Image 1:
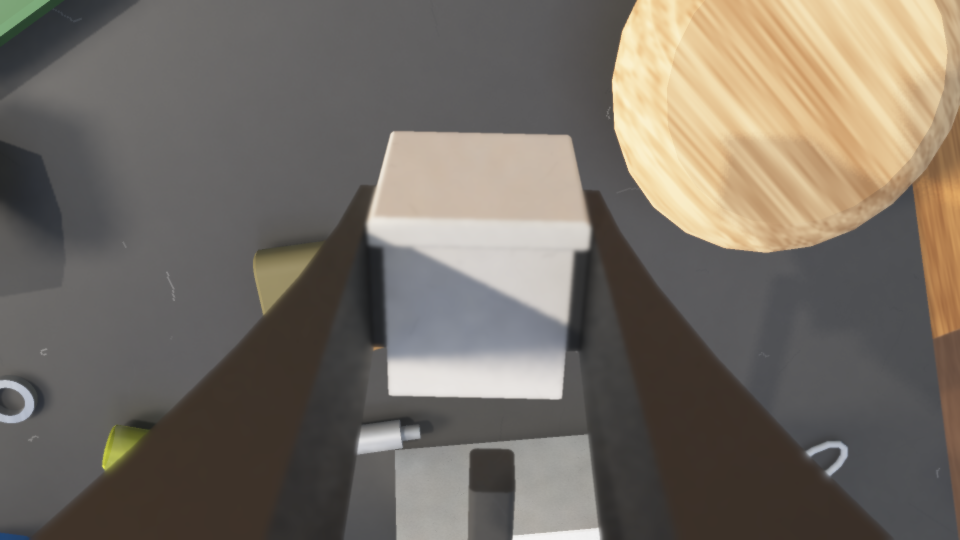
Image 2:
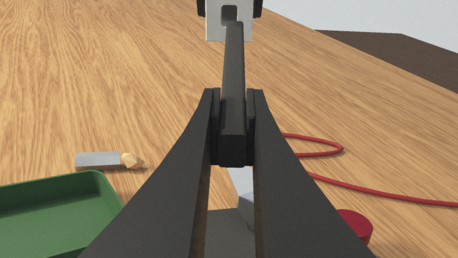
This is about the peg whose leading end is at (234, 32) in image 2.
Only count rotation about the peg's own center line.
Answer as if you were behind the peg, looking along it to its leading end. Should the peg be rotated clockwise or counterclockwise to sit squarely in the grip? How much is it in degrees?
0°

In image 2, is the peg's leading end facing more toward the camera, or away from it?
away

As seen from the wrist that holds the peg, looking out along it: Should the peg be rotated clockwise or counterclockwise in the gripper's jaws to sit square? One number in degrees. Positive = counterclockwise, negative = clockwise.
0
